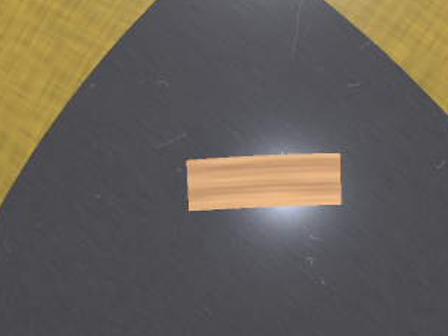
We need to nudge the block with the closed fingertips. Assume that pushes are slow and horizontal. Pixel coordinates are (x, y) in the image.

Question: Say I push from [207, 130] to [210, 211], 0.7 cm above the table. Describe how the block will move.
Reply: It slides, and turns counterclockwise by about 35° (seen from above).
